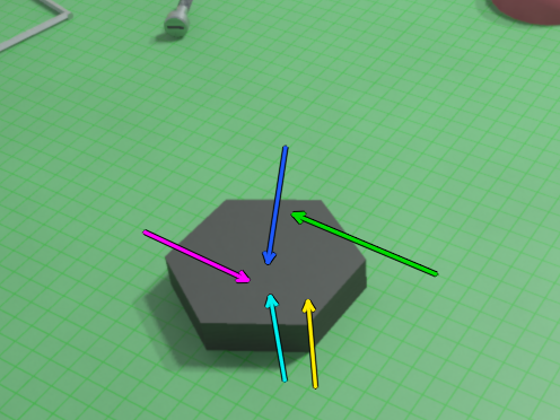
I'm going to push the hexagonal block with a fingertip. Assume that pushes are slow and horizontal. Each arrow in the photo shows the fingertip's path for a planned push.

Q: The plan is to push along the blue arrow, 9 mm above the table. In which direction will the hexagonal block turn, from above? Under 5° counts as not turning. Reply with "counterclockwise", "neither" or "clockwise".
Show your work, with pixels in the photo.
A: The push goes from (285, 147) to (267, 262).
In the photo, it goes mostly down.
The center of mass is at (266, 272). Projected to the push's height, it's at (265, 267).
The push's line passes through the center of mass.
Pushing down, through the center of mass, slides it with almost no turn.
Answer: neither
